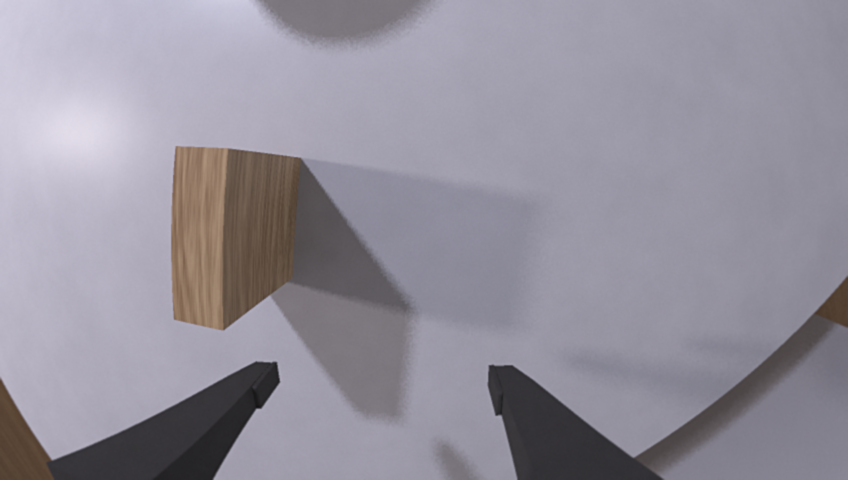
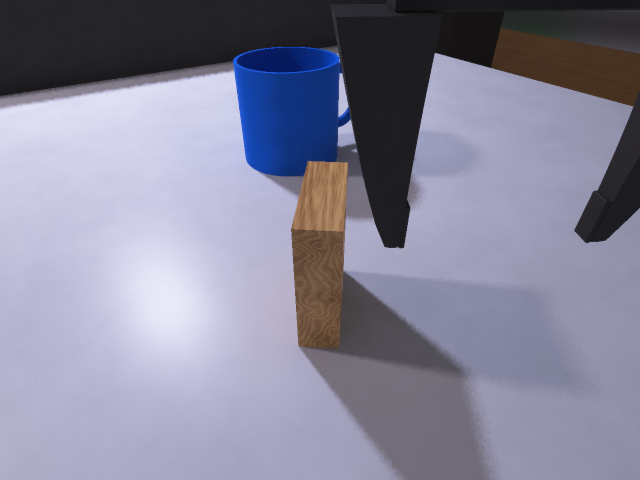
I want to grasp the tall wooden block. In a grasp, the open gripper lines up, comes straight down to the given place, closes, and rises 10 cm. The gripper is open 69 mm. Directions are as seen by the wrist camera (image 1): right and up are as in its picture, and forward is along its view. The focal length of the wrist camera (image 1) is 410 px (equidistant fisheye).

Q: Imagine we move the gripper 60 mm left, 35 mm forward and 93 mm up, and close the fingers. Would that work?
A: No
